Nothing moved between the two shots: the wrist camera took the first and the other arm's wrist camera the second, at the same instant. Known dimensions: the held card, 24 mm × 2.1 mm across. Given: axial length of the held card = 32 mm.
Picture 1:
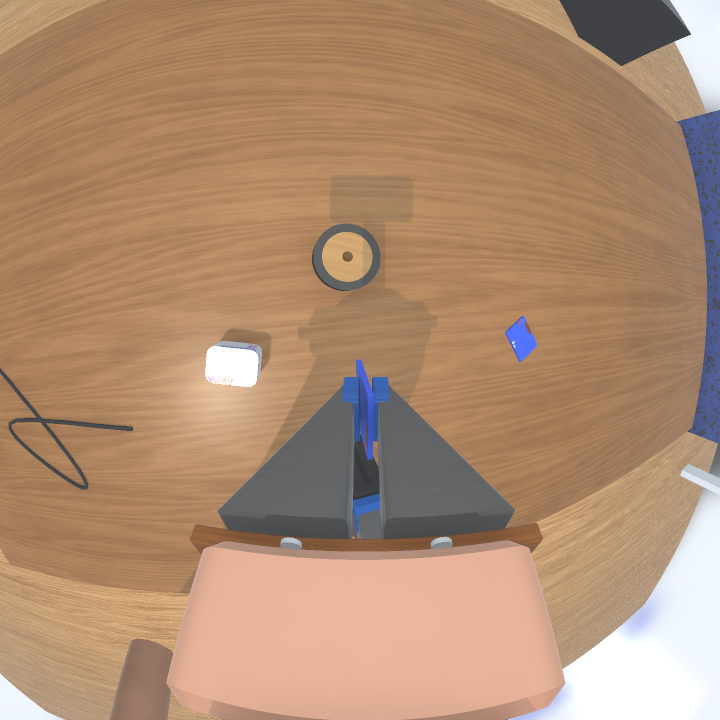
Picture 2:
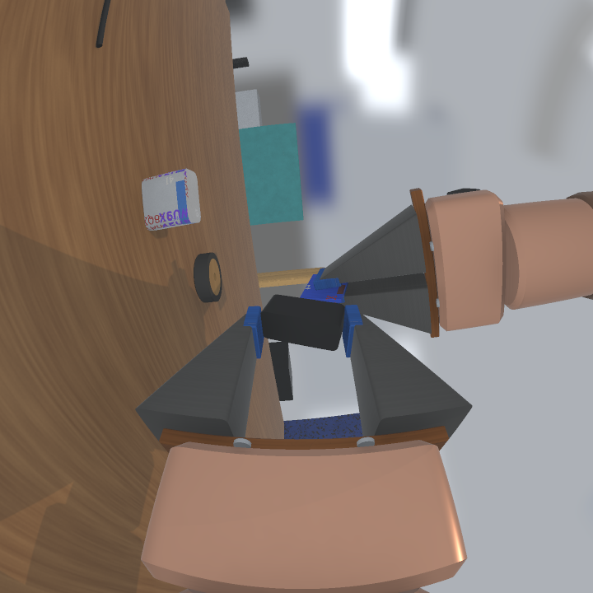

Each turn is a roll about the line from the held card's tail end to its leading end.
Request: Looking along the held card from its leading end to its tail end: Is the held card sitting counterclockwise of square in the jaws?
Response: no

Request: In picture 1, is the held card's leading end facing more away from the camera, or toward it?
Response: away
